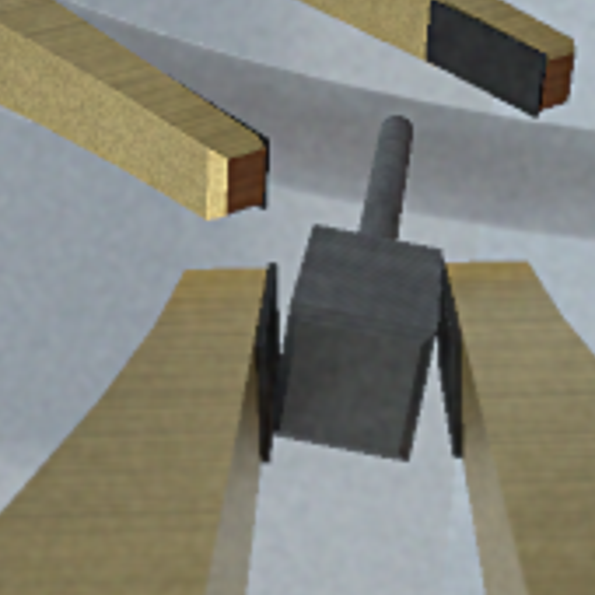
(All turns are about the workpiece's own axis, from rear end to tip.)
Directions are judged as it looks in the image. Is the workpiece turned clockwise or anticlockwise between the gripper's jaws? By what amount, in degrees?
Clockwise, 11.9°
